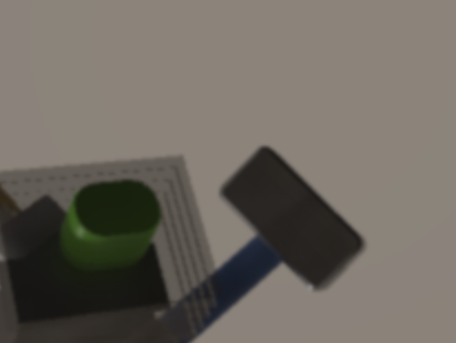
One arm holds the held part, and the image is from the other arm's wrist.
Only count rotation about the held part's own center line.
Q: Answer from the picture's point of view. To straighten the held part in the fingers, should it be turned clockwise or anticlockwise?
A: anticlockwise
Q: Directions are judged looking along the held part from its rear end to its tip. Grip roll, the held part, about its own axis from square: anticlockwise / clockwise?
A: anticlockwise
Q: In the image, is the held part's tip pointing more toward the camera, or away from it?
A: toward
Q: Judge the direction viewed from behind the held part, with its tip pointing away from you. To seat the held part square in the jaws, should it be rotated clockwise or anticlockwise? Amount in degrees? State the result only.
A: 29° clockwise
